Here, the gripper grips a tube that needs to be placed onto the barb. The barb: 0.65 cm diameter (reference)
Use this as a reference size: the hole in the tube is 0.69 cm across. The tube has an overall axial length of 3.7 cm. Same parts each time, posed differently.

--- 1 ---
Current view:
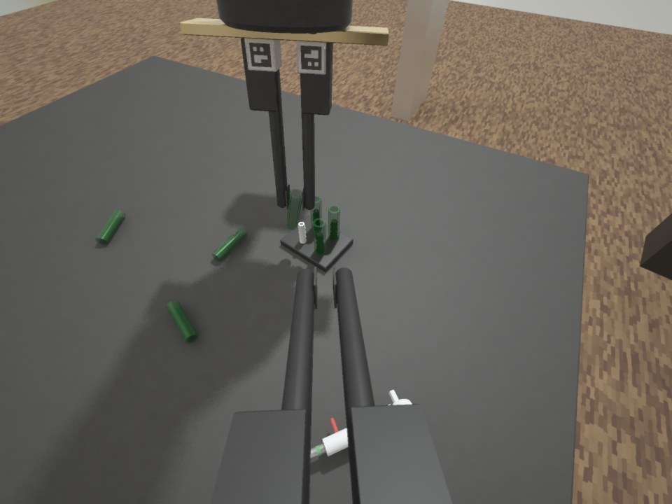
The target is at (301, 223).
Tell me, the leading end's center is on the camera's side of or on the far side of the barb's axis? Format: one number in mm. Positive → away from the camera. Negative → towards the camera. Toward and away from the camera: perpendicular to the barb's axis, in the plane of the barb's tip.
-4.6
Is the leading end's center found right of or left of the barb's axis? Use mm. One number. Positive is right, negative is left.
-8.1
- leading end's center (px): (292, 225)
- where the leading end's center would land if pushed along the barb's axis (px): (292, 228)
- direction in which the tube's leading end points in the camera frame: [-0.19, 0.60, 0.78]

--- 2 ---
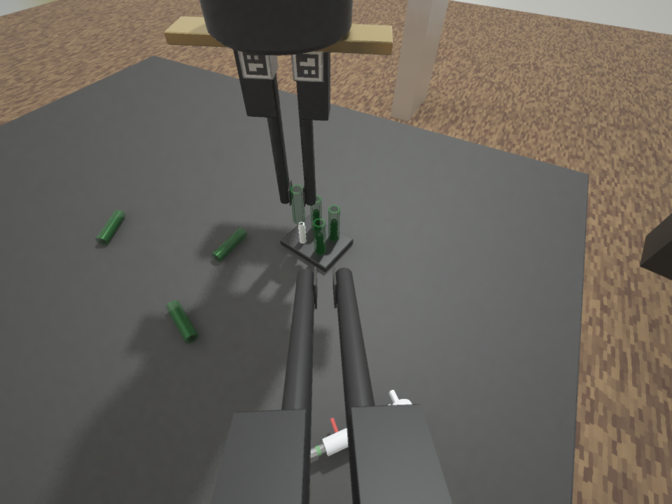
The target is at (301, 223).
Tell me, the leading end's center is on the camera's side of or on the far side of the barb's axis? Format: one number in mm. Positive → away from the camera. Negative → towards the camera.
-1.4
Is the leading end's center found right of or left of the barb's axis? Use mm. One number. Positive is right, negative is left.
-1.6
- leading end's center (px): (299, 220)
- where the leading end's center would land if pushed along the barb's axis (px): (299, 225)
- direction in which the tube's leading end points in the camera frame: [-0.05, 0.56, 0.83]

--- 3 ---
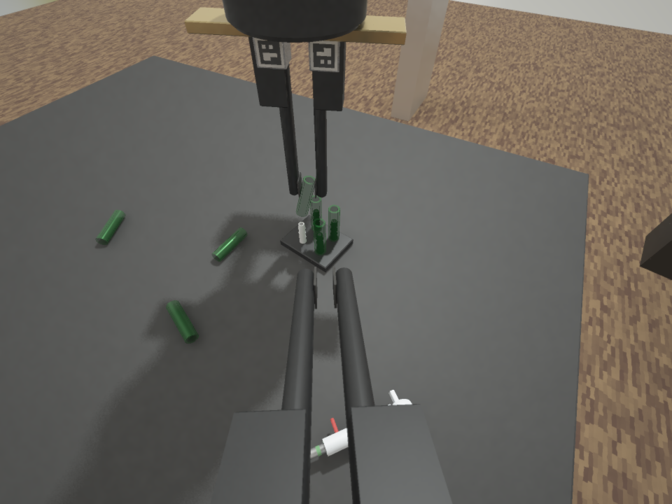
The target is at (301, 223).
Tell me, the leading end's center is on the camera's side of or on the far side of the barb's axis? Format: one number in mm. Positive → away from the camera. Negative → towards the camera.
5.0
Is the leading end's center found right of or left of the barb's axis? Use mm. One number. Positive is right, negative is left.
1.2
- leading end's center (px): (301, 212)
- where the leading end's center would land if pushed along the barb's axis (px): (302, 219)
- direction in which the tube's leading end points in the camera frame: [-0.25, 0.60, 0.76]

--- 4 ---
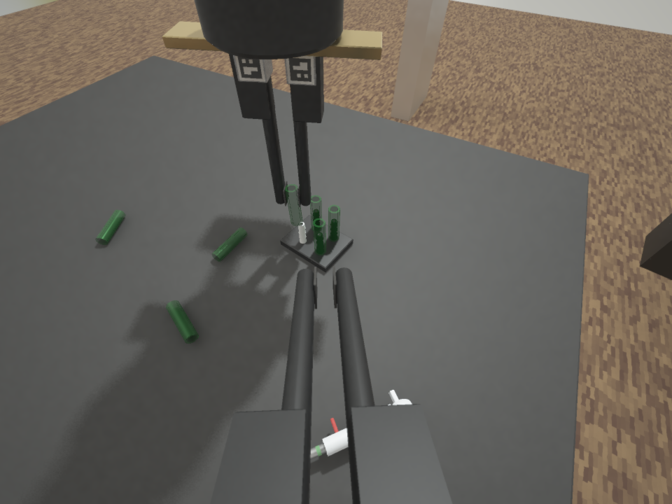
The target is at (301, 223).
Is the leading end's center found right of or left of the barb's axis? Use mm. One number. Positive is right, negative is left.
-3.7
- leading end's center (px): (297, 222)
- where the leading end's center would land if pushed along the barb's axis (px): (297, 224)
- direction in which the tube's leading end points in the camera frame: [0.03, 0.66, 0.75]

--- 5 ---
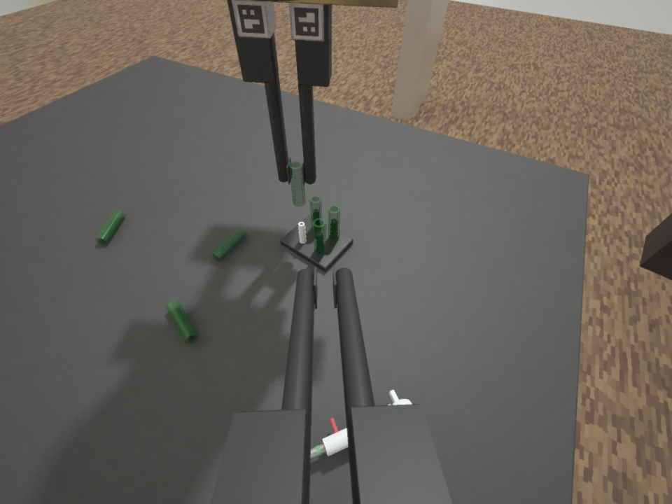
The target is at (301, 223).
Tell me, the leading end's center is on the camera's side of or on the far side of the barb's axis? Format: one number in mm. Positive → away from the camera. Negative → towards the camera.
0.0
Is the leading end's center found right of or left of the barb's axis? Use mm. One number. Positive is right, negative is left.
0.0
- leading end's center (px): (299, 202)
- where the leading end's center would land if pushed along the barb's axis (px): (301, 223)
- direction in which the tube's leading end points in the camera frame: [-0.01, 0.63, 0.78]
